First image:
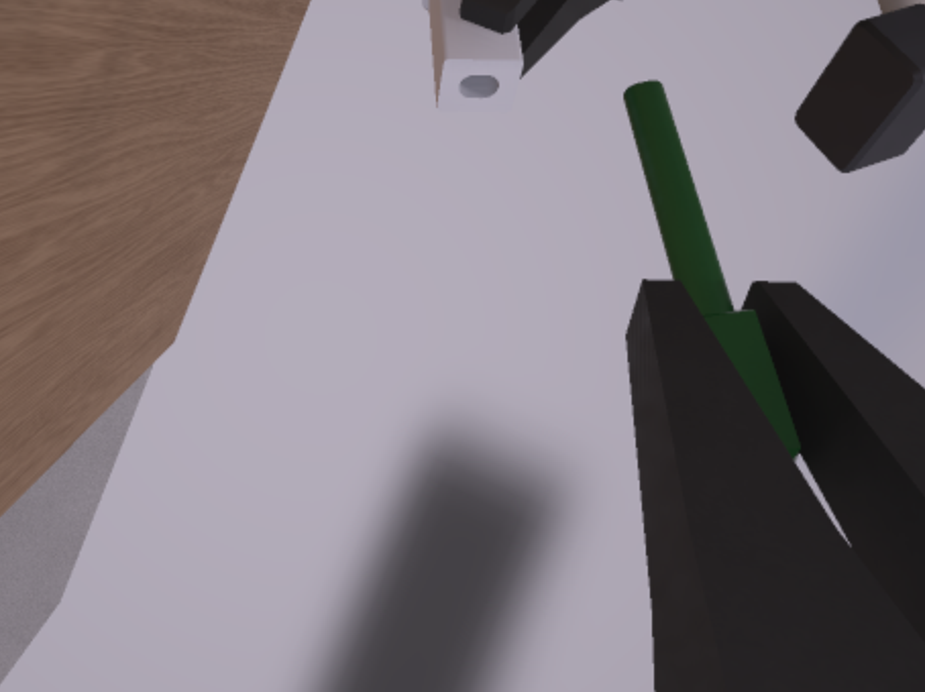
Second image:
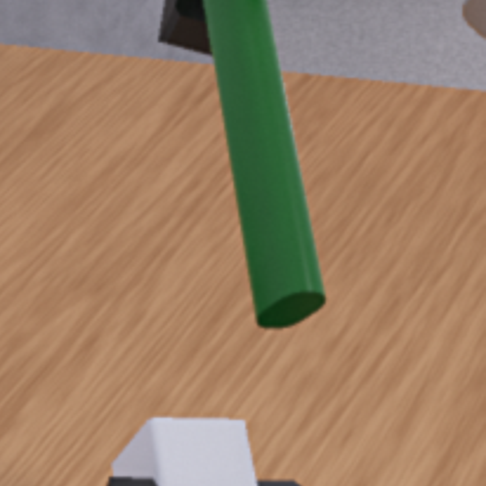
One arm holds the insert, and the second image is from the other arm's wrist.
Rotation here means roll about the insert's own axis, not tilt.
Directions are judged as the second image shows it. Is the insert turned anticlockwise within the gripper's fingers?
No
